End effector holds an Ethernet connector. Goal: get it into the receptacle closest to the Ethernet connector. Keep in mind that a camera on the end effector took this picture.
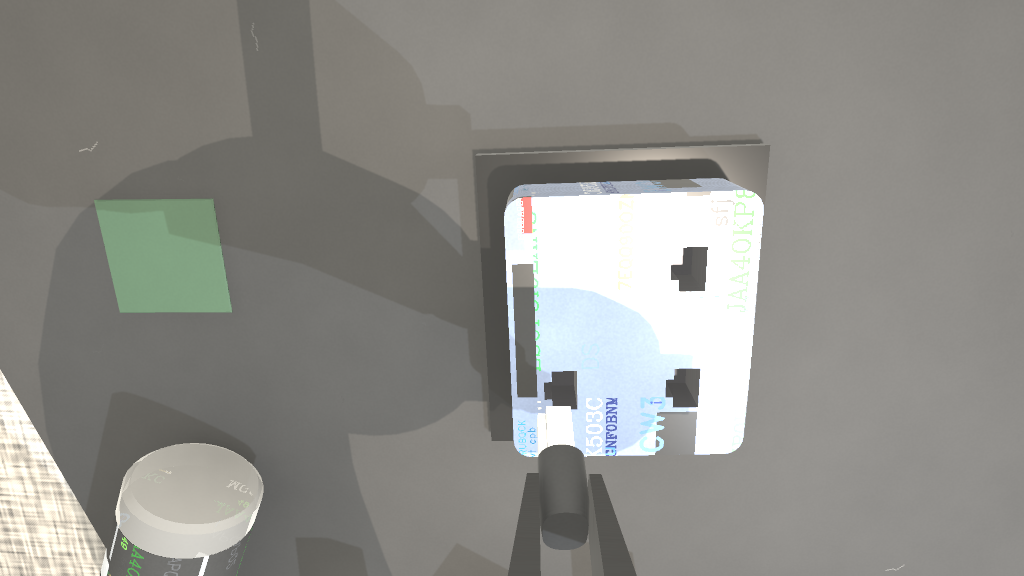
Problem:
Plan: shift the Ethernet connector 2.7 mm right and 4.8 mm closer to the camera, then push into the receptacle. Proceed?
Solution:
Not yet. Swing the Ethernet connector's rear end 15° closer to the camera, pivoting on its tip. Turn it 2° counterclockwise, as seen from its rear end. Then make that move, and push it straight in.
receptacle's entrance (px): [564, 390]
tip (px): [557, 421]
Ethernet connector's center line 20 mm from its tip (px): [561, 480]
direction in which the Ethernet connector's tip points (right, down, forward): [0.00, -0.54, 0.84]
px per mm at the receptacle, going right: 3.6
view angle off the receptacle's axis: 28°
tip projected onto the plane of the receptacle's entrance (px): [556, 406]
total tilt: 15°
